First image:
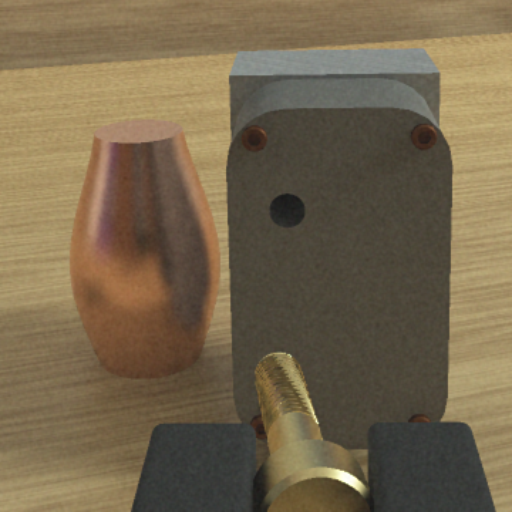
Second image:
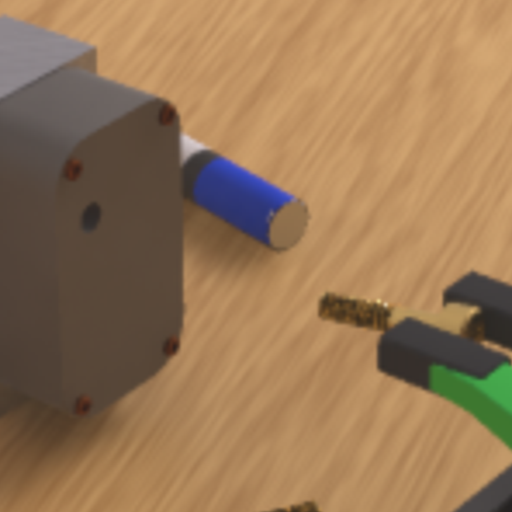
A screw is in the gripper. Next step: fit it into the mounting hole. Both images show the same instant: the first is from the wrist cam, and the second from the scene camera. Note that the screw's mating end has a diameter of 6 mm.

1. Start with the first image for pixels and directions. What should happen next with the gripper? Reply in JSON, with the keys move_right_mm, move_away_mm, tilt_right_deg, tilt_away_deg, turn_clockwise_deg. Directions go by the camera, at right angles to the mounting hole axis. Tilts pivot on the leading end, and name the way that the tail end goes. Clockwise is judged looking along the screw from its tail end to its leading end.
{"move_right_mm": 0.2, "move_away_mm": 1.3, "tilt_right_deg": -8, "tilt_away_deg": 5, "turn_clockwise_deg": 0}
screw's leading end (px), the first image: [277, 373]
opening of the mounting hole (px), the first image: [287, 210]
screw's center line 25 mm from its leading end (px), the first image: [305, 482]
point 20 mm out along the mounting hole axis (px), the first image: [285, 252]
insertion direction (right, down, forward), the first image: [0.02, -0.22, 0.98]
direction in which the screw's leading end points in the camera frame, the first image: [-0.12, -0.13, 0.98]
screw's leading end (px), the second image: [324, 305]
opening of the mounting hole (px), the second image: [90, 217]
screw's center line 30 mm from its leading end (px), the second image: [460, 333]
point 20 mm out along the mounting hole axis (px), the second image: [162, 246]
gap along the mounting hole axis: 62.1 mm
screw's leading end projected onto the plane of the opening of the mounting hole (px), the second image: [90, 212]
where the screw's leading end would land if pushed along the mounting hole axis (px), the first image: [286, 204]
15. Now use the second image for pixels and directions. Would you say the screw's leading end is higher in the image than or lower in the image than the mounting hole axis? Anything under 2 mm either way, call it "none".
none
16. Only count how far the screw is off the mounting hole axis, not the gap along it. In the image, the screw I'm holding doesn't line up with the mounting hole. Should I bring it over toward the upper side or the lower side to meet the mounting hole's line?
lower
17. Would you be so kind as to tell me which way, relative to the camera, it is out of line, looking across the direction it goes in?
Toward the camera
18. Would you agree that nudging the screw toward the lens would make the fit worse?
Yes
